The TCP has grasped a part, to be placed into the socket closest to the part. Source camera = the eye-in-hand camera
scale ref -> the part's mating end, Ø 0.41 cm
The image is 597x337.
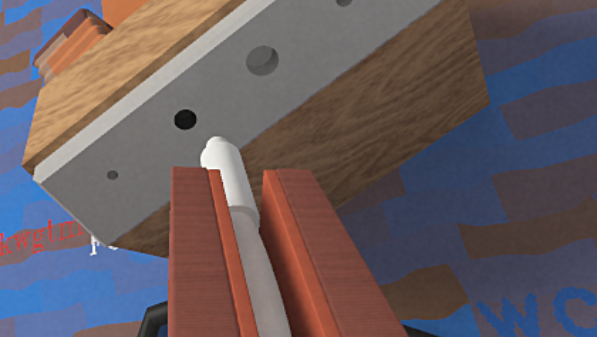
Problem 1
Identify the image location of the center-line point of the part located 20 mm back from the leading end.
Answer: [235, 218]
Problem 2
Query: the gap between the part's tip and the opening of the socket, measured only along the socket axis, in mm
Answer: 9.6 mm
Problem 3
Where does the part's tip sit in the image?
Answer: [217, 144]
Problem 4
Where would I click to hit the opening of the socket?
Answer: [185, 119]
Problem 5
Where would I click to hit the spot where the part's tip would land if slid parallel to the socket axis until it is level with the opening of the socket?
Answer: [208, 117]
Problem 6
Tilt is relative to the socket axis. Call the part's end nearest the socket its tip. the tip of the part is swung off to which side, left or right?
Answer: right
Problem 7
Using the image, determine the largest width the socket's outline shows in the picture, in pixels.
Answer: 23 px
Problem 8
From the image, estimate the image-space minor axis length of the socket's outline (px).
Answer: 20 px
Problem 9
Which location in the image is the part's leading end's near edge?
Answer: [214, 136]
